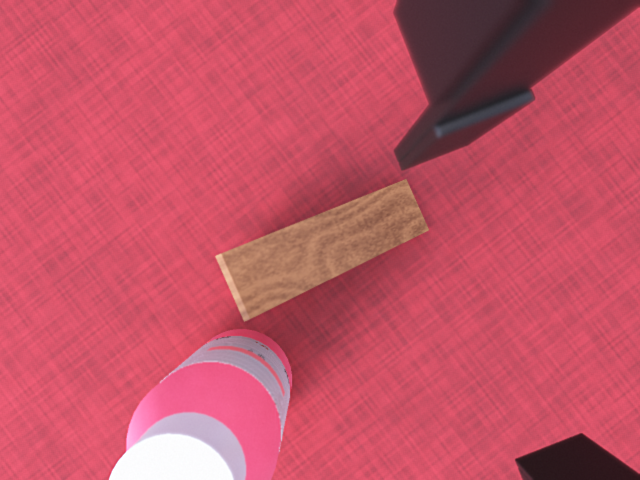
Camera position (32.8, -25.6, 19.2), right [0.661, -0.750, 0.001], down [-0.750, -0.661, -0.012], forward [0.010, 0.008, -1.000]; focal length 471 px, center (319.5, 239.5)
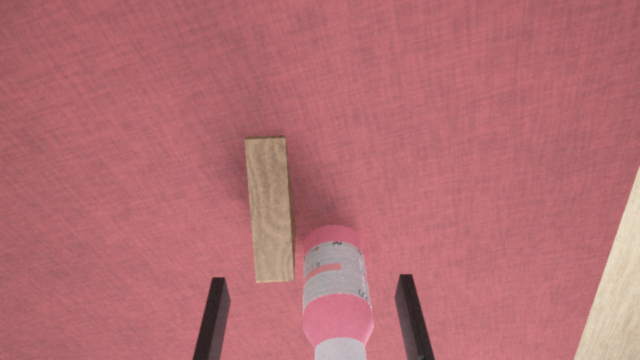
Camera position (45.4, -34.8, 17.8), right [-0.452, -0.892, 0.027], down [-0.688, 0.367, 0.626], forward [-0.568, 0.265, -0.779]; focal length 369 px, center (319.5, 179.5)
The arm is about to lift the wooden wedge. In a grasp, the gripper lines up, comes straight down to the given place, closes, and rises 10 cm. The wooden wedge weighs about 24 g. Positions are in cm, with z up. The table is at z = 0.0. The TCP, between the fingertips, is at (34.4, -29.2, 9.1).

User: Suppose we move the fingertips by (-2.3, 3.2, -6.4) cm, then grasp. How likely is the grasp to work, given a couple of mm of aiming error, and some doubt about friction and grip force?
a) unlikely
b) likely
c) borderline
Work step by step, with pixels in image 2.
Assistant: Open fingertips: (224, 230) and (337, 229)
Their height above the table: 2.7 cm
Way in: clear.
The fingers overlap it by 0.7 cm from their tips.
Width at the pads: 2.2 cm
Once gripped, the pads press on it head-on.
Weight: about 24 g
Center of mass: (273, 216), 0.2 cm horizontally from the middle of where it's gripped
The pads can hold that.
Answer: b
